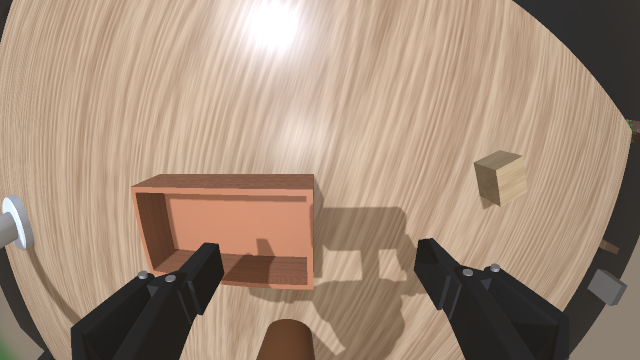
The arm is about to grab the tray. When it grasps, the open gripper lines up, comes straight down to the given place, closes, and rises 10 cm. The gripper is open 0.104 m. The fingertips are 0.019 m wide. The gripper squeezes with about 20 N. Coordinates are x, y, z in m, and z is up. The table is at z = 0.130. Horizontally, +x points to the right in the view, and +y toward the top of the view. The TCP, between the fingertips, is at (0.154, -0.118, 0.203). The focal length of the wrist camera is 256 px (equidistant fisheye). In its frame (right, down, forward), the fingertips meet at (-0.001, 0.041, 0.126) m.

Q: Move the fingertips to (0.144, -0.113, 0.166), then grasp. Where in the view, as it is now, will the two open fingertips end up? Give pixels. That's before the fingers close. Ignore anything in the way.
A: (224, 222) and (382, 220)

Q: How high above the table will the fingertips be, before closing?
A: 0.036 m

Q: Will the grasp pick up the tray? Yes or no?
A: Yes

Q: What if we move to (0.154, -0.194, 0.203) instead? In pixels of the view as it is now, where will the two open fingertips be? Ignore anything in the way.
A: (243, 348) and (394, 345)

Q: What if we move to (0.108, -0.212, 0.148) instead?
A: (211, 309) and (324, 315)
